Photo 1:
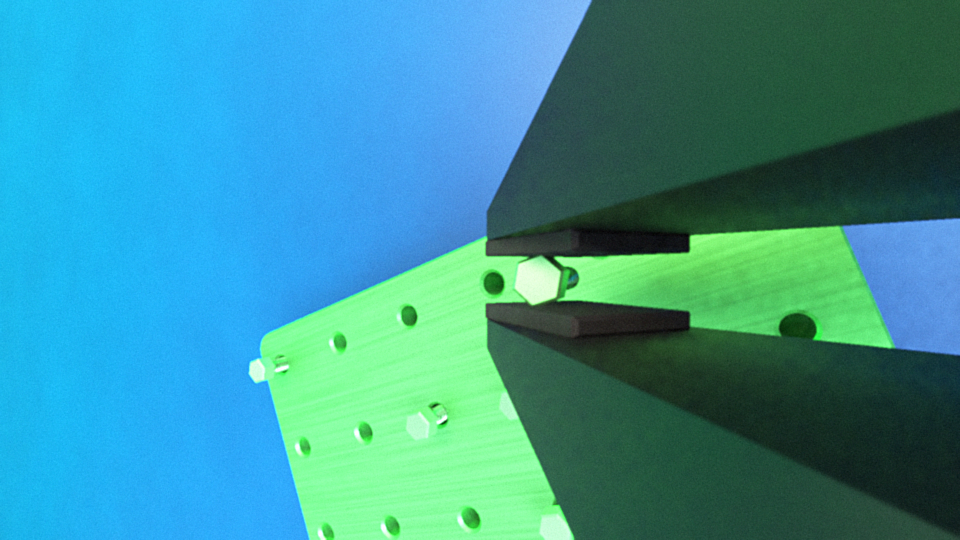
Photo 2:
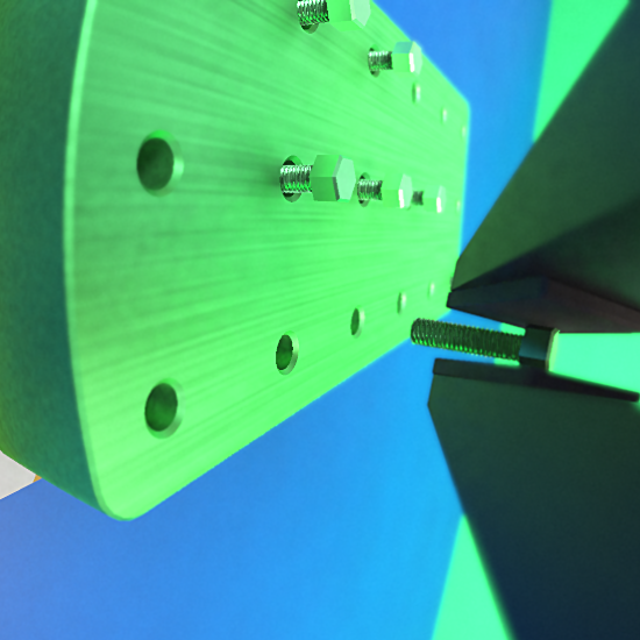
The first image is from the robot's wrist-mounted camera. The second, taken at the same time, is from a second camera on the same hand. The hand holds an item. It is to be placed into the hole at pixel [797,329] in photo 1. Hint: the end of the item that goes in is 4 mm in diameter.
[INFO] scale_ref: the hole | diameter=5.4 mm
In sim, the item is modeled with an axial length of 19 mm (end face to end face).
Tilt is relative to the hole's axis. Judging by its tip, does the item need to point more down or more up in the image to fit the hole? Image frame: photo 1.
up
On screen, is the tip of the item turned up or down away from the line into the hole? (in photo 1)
down
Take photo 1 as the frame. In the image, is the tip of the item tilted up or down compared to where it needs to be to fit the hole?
down
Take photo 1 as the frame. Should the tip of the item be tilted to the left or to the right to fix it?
The tip should be tilted to the right.
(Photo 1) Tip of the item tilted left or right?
Left
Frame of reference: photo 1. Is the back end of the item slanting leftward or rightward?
It slants rightward.
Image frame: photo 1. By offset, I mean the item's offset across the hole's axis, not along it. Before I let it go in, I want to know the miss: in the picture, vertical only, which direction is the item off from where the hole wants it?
Up
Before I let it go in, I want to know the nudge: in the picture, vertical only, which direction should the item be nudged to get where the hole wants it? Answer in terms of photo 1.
Down
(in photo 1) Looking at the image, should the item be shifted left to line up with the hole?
No
